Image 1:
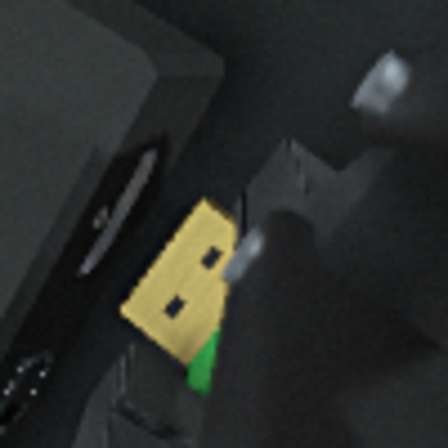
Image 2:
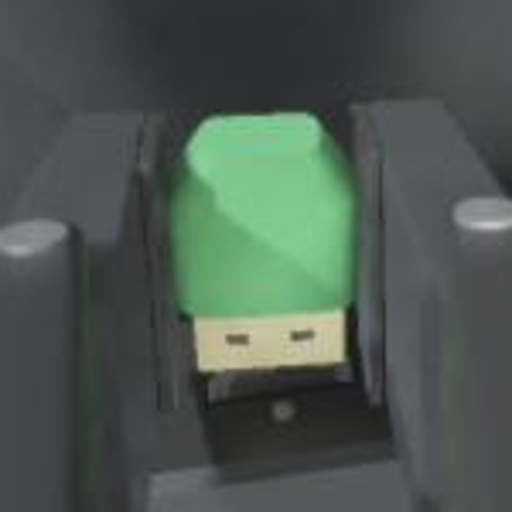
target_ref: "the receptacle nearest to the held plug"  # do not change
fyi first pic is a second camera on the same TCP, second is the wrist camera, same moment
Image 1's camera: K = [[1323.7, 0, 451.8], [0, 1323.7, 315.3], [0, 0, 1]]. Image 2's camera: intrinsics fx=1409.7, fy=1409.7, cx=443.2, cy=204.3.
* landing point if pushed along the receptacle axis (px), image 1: (107, 215)
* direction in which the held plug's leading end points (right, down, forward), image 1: [-0.78, -0.63, -0.01]
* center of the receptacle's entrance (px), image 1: (119, 212)

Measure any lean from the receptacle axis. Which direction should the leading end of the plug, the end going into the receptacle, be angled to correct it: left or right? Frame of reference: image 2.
right

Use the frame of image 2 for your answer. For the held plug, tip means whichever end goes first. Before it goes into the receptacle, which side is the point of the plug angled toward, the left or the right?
It's angled toward the left.
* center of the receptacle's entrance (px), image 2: (280, 372)
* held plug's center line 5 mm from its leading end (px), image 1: (205, 284)
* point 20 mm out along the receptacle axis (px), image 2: (249, 230)
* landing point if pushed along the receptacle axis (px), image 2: (281, 397)
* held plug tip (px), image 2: (270, 351)
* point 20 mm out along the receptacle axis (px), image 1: (287, 318)
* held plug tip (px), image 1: (166, 252)
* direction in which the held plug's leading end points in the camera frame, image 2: [-0.04, 0.76, 0.64]

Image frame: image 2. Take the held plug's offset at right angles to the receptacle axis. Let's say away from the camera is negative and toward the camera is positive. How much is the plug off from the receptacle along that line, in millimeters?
+3.4 mm

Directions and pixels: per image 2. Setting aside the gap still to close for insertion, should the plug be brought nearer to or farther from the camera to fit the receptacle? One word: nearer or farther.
farther
